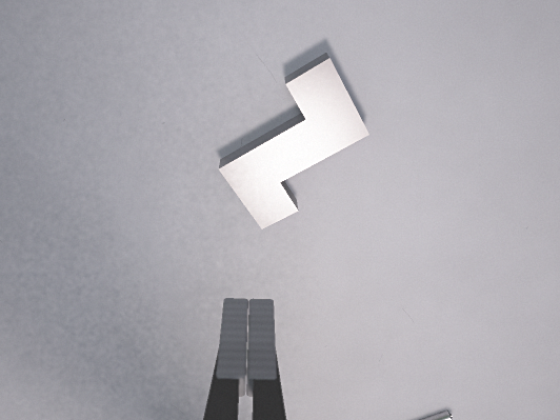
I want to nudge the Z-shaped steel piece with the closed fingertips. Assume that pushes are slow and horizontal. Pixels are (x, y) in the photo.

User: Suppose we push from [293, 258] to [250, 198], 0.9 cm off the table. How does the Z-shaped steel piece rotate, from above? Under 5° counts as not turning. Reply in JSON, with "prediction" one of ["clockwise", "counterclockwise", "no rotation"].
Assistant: {"prediction": "clockwise"}
